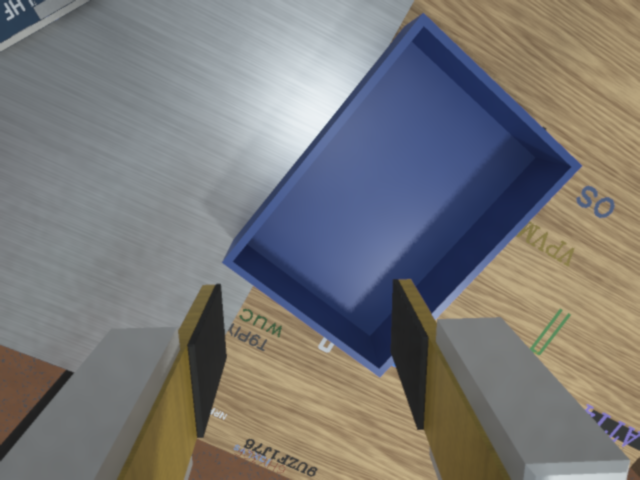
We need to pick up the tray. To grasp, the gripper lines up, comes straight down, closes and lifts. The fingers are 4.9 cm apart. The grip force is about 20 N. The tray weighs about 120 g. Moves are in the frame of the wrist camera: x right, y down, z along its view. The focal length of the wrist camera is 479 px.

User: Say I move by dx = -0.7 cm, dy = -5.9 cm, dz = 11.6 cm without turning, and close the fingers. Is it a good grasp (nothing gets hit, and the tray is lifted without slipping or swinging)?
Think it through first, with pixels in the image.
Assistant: Open fingertips: (255, 173) and (346, 171)
Their height above the table: 2.5 cm
Way in: clear.
The fingers overlap it by 1.8 cm from their tips.
Width at the pads: 2.4 cm
Once gripped, the pads press on it head-on.
Weight: about 120 g
Center of mass: (389, 203), 5.7 cm horizontally from the middle of where it's gripped
The pads can hold that.
Answer: Yes

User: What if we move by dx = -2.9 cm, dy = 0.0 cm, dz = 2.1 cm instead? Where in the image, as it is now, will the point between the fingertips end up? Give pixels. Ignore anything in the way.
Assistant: (223, 308)

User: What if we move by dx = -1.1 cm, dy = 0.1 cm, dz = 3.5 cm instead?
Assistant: (280, 306)
